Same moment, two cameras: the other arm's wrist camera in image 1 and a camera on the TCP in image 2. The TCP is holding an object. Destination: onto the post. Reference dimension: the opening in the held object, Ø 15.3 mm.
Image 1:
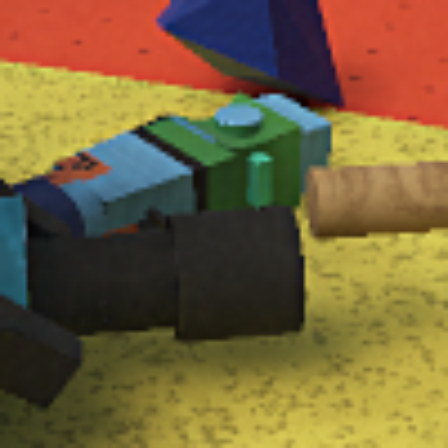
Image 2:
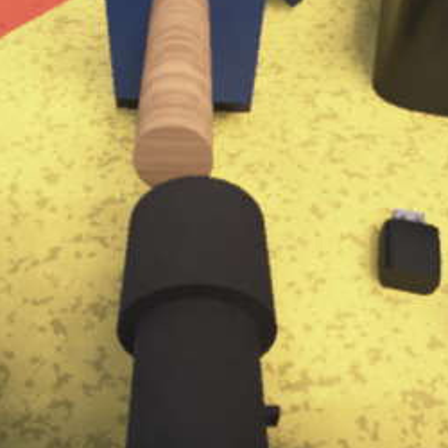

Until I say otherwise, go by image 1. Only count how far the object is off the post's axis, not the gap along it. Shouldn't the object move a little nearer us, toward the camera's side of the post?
Yes
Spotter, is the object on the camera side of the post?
No
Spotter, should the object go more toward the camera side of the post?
Yes
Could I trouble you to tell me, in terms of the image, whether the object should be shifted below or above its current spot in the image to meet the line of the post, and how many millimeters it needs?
Above, 12.7 mm
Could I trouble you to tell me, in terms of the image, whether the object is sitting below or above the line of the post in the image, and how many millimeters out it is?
Below, 12.7 mm
